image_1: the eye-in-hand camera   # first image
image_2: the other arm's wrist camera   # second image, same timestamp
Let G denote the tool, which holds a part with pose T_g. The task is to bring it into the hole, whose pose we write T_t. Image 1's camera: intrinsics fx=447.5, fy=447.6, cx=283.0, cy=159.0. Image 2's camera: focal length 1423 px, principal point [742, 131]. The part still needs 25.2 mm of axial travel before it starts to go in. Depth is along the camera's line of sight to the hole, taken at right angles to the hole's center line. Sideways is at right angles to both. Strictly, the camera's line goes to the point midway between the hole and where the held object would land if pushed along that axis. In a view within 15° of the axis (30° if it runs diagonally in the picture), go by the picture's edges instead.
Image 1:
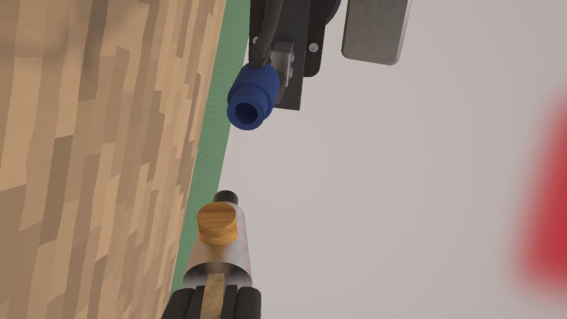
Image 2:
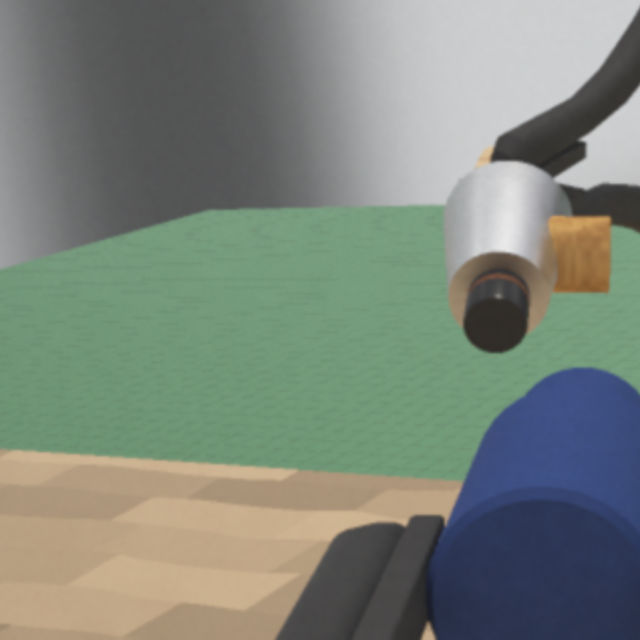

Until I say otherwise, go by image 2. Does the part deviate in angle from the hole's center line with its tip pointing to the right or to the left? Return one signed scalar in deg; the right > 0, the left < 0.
+8
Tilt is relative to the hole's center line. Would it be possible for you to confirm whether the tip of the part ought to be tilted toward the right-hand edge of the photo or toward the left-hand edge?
It ought to be tilted toward the left-hand edge.
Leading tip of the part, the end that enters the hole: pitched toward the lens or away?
Away
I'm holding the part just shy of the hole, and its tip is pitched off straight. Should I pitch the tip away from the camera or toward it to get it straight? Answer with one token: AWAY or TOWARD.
TOWARD
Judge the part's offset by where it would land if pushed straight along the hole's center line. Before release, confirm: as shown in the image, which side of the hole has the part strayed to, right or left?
Left
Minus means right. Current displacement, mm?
9.8 mm
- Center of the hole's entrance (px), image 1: [245, 113]
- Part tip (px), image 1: [226, 198]
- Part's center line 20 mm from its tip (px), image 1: [219, 265]
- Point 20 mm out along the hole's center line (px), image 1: [230, 150]
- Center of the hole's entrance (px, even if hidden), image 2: [583, 435]
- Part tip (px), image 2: [495, 325]
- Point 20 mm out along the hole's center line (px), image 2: [605, 345]
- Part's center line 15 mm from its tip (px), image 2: [503, 257]
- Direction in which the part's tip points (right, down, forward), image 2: [0.11, 0.33, -0.94]
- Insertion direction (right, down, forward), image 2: [0.01, 0.18, -0.98]
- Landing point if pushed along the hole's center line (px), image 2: [441, 435]
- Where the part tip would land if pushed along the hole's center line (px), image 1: [245, 146]
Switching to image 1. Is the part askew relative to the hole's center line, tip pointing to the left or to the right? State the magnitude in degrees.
10° left
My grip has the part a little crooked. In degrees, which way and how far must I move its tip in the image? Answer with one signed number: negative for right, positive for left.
-10°
